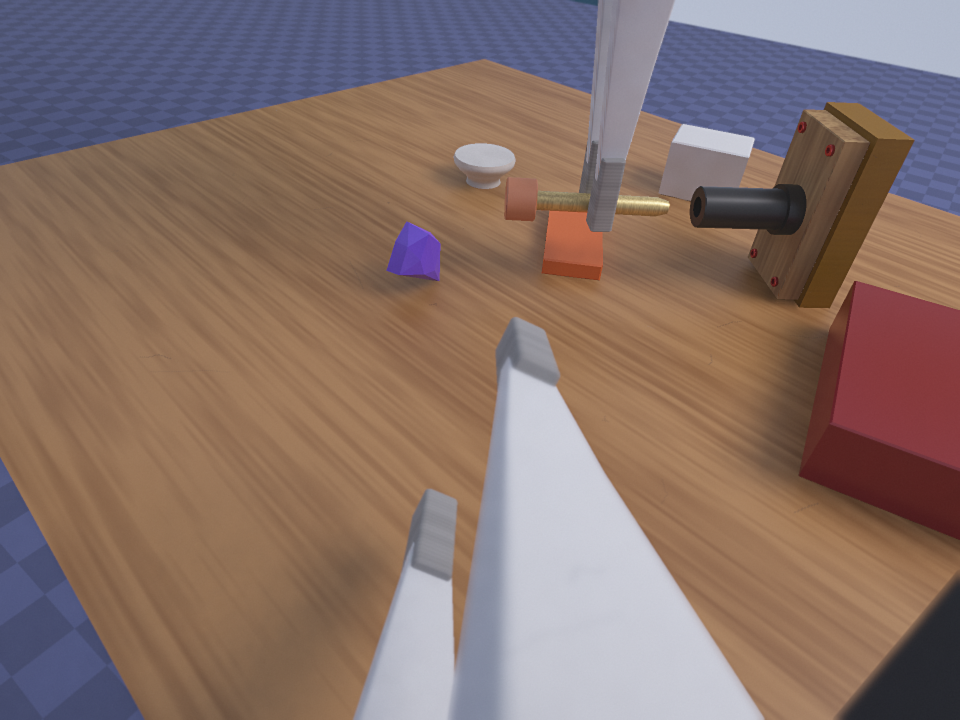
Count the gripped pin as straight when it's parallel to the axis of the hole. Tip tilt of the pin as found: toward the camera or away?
As found, the tip is tilted 3° toward the camera.
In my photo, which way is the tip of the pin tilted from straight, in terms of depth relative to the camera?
Toward the camera
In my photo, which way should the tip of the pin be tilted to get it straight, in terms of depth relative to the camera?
Away from the camera
